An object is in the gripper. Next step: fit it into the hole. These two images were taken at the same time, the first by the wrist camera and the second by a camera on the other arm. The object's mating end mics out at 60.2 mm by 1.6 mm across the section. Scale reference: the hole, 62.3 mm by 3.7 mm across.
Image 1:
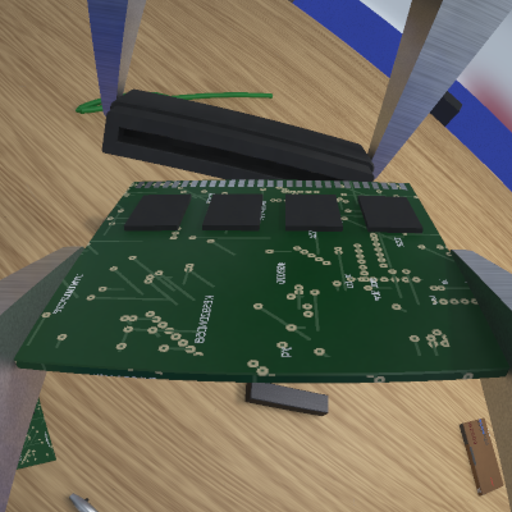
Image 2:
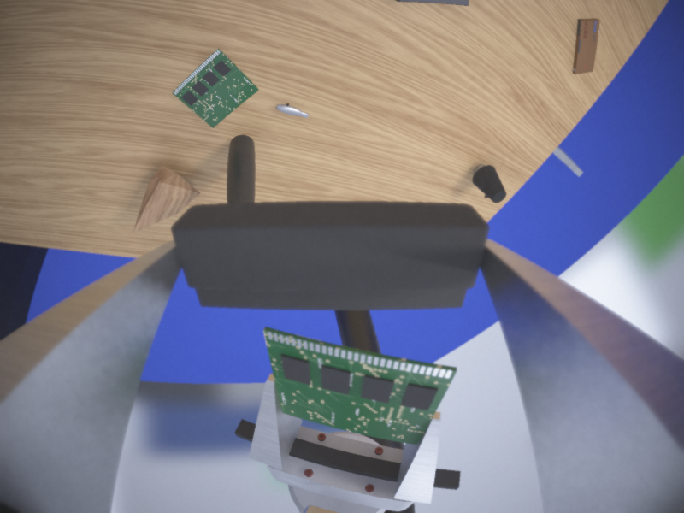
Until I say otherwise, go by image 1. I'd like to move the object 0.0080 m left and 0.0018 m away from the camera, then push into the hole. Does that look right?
Not yet. Turn the object 15° clockwise, as seen from its tail end. Then make that move, and push it straight in.
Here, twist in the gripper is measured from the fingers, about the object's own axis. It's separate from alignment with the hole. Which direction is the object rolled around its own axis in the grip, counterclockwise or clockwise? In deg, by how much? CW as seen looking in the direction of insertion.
0°
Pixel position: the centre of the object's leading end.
(270, 183)
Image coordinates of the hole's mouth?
(237, 160)
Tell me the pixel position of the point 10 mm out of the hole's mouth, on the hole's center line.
(234, 174)
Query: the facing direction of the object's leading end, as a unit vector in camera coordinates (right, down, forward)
[0.01, -0.54, 0.84]
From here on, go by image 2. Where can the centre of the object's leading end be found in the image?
(357, 350)
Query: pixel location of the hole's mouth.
(329, 296)
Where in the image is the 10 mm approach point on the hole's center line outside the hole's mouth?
(330, 323)
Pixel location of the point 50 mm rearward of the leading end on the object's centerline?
(349, 423)
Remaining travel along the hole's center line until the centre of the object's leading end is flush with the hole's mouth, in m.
0.0183 m
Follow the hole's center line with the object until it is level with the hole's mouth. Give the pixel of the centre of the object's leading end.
(359, 303)
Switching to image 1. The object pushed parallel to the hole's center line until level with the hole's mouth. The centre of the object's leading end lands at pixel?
(269, 157)
